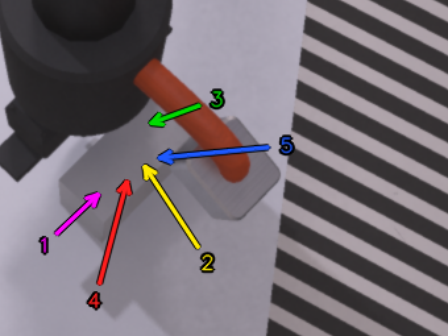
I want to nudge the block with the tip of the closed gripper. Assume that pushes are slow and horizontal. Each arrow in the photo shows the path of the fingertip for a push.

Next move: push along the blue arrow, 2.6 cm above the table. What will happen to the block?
It slides, and turns counterclockwise by about 20° (seen from above).
